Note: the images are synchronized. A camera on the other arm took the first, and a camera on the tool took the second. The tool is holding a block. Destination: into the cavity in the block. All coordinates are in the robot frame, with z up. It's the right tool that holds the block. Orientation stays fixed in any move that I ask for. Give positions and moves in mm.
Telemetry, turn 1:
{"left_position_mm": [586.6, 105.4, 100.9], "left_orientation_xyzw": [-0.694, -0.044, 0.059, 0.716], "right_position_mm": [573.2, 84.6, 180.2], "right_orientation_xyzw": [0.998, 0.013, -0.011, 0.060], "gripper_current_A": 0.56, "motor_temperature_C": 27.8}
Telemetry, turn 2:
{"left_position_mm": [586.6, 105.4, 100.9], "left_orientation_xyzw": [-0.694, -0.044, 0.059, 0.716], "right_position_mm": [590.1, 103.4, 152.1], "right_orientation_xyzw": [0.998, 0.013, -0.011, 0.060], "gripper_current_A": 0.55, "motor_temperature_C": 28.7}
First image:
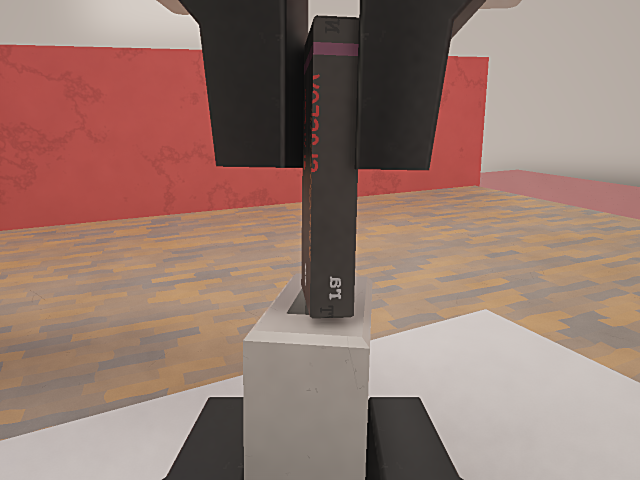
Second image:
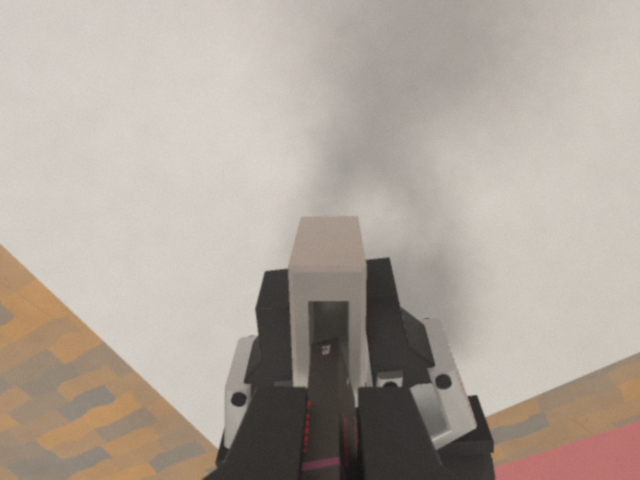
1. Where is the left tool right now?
[586.6, 105.4, 100.9]
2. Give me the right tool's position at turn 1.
[573.2, 84.6, 180.2]
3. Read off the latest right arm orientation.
[0.998, 0.013, -0.011, 0.060]
